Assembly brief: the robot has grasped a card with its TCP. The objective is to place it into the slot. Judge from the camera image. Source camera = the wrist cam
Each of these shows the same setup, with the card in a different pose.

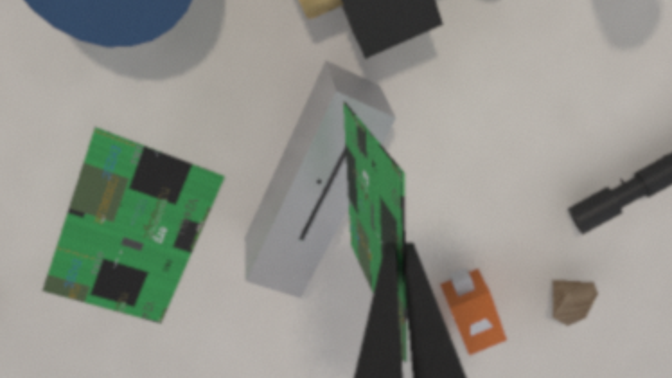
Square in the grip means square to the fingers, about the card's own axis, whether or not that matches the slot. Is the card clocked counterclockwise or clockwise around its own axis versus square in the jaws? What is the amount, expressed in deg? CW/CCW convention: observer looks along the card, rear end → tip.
counterclockwise, 1°

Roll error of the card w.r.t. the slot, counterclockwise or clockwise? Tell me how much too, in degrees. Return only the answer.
counterclockwise, 27°

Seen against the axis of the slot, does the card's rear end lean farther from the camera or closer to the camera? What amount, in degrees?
closer, 8°

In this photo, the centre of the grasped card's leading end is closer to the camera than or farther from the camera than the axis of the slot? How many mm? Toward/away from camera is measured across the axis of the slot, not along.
closer, 9 mm

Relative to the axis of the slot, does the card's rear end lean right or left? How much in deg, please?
right, 4°
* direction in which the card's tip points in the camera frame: [-0.23, -0.44, 0.87]

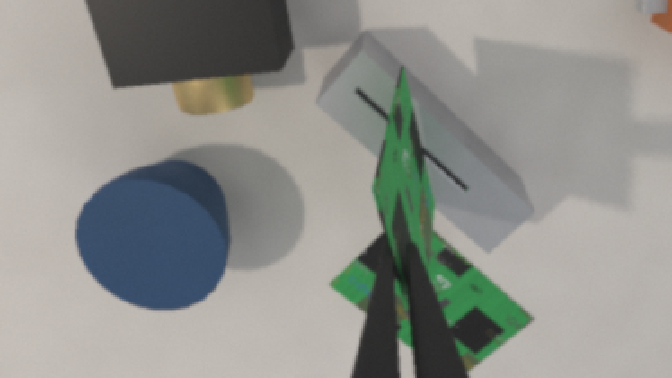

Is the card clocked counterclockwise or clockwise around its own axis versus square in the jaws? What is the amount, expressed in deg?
counterclockwise, 14°

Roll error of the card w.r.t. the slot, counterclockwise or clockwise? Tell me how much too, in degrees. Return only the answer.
clockwise, 34°

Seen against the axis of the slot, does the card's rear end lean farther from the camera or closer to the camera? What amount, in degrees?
farther, 5°

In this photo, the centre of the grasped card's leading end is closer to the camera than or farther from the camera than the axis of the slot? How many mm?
closer, 2 mm

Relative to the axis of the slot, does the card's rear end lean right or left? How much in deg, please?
left, 6°
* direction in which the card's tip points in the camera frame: [0.09, -0.61, 0.79]

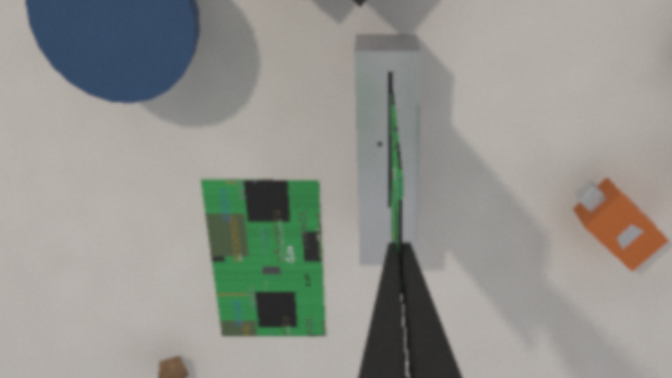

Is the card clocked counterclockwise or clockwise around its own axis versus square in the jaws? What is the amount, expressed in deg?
0°

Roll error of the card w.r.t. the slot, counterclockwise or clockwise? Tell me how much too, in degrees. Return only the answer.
0°

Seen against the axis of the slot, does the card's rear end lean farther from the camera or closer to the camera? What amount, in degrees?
0°

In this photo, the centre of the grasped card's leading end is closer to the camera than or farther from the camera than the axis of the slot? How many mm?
0 mm

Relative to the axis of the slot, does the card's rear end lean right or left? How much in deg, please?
0°
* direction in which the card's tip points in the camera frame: [-0.03, -0.50, 0.86]

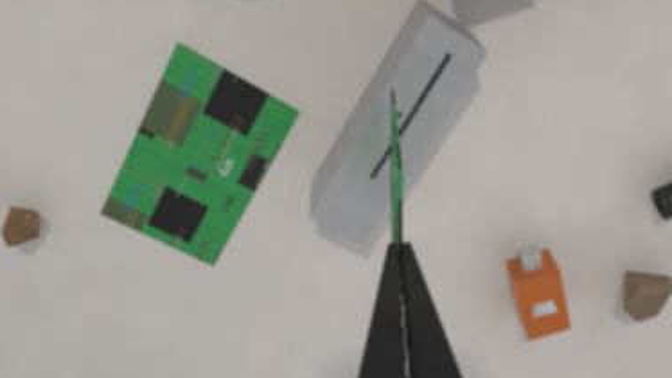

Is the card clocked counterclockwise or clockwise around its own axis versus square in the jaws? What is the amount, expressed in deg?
0°

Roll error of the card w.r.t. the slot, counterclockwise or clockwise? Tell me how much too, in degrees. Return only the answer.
counterclockwise, 31°

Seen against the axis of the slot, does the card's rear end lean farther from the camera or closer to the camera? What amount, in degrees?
closer, 3°

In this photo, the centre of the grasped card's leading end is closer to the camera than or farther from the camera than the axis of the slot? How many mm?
farther, 10 mm

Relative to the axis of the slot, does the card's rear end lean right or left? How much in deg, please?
left, 2°
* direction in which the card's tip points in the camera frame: [-0.03, -0.50, 0.86]

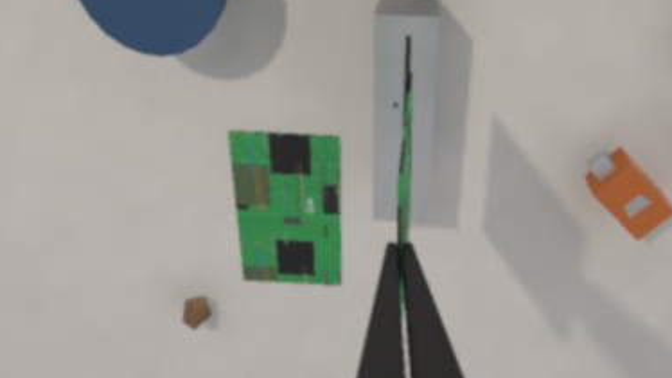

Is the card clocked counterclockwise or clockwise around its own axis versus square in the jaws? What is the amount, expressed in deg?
0°

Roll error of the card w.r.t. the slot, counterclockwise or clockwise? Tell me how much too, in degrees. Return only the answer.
counterclockwise, 1°

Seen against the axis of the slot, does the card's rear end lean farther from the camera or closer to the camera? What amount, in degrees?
farther, 1°

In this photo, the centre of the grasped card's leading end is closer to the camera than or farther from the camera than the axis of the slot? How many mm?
farther, 1 mm

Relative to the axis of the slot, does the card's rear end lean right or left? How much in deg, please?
0°
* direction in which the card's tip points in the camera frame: [0.05, -0.57, 0.82]

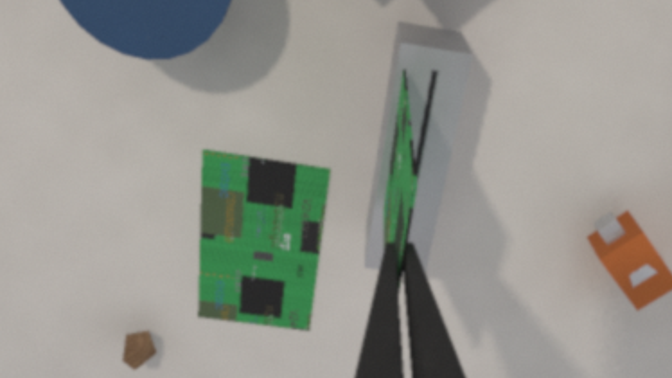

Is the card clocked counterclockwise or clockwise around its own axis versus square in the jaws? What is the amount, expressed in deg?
clockwise, 7°

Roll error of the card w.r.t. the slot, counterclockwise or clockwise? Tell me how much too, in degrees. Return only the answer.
counterclockwise, 2°

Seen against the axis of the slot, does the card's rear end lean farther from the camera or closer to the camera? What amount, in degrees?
farther, 3°

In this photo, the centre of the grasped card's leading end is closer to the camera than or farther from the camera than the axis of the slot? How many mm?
closer, 4 mm

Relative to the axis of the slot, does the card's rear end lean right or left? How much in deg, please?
left, 1°
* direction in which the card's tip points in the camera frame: [-0.02, -0.59, 0.81]

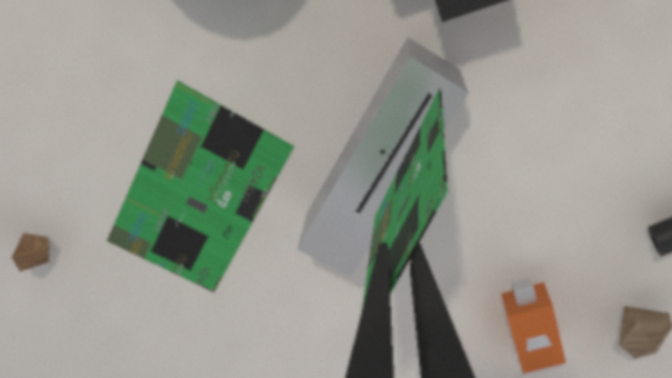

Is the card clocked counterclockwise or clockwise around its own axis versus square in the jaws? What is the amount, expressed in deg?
clockwise, 25°

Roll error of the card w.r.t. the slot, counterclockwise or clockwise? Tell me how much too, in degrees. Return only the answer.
counterclockwise, 6°

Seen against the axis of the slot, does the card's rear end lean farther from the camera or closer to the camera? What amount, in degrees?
farther, 1°

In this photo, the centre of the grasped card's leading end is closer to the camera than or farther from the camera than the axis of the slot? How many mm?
closer, 4 mm

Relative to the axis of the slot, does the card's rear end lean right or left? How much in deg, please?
left, 2°
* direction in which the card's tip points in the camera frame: [0.03, -0.54, 0.84]

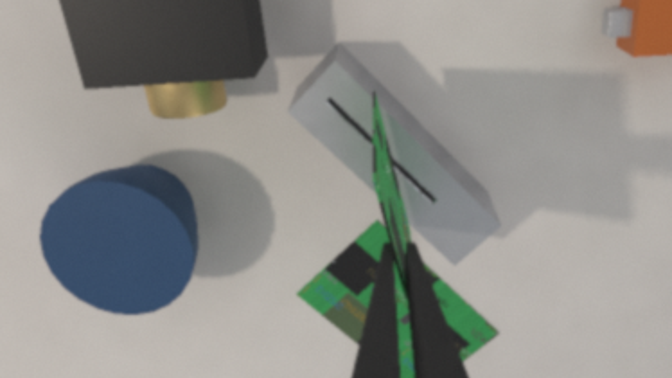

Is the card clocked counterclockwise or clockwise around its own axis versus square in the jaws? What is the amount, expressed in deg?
counterclockwise, 14°

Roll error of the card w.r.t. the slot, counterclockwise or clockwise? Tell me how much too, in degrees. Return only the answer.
clockwise, 31°

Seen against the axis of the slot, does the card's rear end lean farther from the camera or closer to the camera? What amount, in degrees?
0°

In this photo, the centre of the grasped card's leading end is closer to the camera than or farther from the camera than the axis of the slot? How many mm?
farther, 3 mm

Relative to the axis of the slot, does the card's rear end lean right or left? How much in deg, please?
0°
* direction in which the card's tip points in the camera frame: [-0.03, -0.50, 0.86]
